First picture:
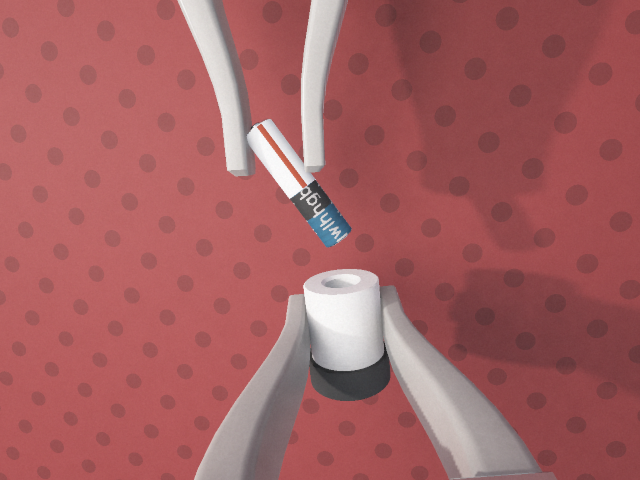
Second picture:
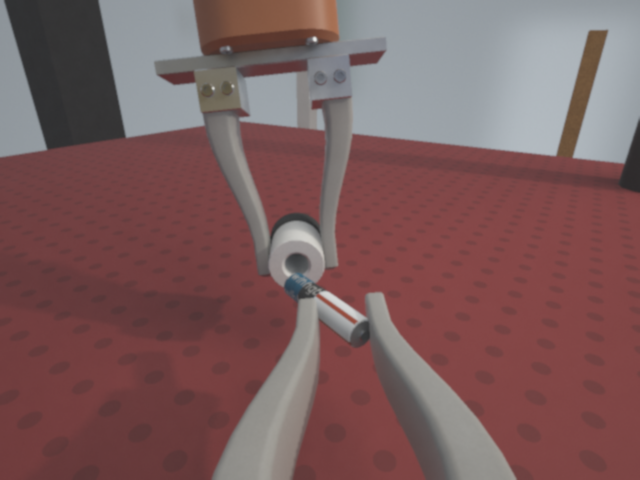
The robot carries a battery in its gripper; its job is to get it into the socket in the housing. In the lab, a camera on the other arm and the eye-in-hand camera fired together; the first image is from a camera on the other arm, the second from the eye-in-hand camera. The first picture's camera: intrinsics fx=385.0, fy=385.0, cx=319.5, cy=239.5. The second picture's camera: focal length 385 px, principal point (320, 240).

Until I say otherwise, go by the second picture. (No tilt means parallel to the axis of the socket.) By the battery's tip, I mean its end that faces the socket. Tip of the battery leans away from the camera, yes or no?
Yes
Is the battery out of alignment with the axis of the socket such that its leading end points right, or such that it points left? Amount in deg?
30.7° left
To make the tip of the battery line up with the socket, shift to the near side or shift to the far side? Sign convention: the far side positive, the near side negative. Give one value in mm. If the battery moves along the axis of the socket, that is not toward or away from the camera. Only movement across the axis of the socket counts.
-2.1
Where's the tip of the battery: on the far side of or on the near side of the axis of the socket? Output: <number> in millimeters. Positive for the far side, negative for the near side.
2.1
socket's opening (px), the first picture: (340, 280)
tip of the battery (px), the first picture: (339, 238)
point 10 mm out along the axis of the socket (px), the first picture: (337, 252)
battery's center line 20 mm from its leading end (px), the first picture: (303, 190)
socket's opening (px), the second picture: (296, 265)
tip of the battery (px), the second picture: (294, 284)
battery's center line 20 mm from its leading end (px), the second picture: (321, 304)
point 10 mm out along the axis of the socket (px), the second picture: (296, 275)
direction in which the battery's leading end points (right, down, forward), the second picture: [-0.55, -0.28, 0.78]
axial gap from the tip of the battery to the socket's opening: 14.0 mm
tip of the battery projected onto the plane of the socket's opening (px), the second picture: (294, 269)
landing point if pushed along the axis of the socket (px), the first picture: (343, 278)
